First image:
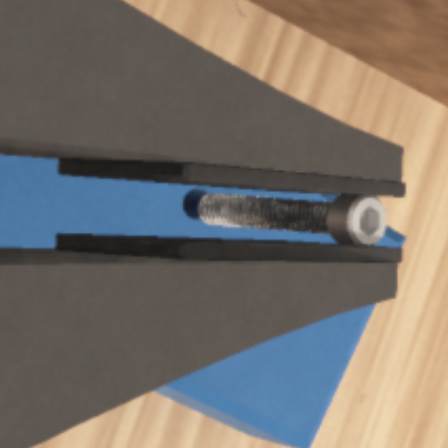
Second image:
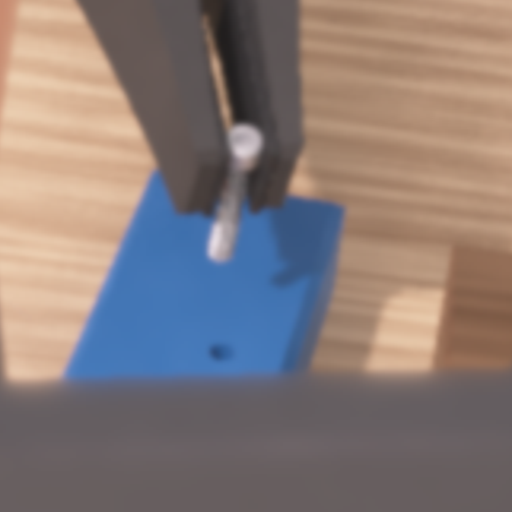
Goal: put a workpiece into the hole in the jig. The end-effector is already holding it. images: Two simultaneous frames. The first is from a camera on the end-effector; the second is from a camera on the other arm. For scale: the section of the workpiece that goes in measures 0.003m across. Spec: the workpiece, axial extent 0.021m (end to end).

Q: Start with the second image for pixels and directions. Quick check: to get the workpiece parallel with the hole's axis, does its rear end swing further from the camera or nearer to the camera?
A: further
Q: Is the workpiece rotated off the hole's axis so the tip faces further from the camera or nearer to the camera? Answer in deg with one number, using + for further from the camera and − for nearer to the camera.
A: +13.6
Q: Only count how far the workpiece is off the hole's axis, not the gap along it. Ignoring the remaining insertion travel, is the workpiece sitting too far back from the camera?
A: Yes.
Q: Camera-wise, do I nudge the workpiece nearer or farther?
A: nearer
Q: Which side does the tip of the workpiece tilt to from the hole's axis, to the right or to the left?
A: left
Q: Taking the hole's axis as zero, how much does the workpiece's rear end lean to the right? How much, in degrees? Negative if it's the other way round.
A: +3.0
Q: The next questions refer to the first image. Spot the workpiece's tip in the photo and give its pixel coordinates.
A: (210,208)
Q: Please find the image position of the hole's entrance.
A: (197,204)
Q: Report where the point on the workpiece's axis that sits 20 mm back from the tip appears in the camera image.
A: (362,220)
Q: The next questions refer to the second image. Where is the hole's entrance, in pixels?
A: (222,352)
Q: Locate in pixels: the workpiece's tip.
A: (220,252)
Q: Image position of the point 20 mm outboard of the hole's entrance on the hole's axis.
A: (238,220)
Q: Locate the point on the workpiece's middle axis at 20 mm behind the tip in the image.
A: (243,144)
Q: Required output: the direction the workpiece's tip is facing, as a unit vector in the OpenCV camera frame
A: [-0.21, 0.73, 0.65]
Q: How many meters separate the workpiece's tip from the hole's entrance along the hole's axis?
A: 0.0120 m
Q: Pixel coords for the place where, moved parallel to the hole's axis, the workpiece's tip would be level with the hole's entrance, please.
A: (211,330)
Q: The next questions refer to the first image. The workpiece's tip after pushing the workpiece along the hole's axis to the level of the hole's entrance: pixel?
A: (156,206)
